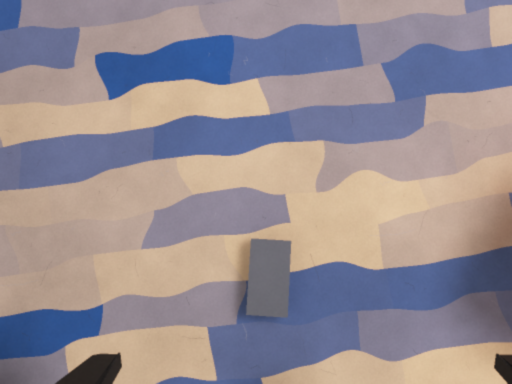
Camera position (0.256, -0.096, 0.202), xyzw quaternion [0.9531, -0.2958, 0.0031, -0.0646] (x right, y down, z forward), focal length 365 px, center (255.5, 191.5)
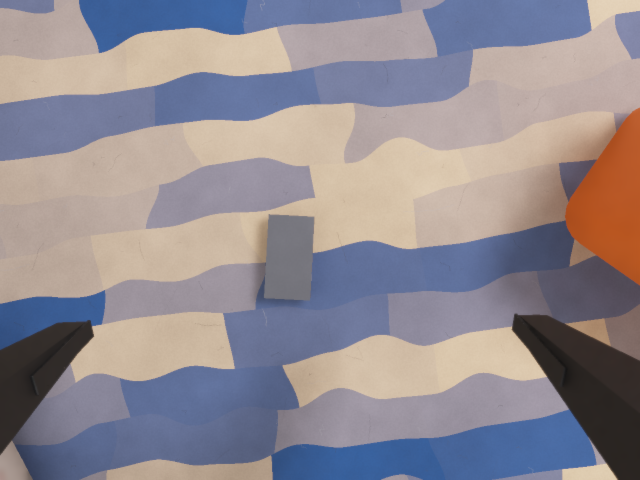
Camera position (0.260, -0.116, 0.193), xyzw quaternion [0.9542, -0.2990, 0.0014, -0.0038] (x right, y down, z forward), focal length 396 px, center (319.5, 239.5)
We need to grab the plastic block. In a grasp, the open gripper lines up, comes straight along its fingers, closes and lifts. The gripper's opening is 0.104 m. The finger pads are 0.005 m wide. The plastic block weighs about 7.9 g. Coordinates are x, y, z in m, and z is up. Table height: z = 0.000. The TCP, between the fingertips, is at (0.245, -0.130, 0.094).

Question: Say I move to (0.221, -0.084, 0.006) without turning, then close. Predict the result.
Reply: It slips out as the fingers close.

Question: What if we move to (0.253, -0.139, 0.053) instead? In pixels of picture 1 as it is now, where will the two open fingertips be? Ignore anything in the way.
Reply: (190, 332) and (459, 333)

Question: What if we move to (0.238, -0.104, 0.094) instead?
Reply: (55, 296) and (416, 295)

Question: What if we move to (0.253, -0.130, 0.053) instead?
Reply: (179, 313) and (444, 313)

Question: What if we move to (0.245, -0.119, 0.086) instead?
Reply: (114, 321) and (455, 320)

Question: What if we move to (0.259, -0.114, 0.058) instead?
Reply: (167, 272) and (437, 270)

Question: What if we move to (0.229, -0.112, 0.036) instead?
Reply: (122, 302) and (357, 301)
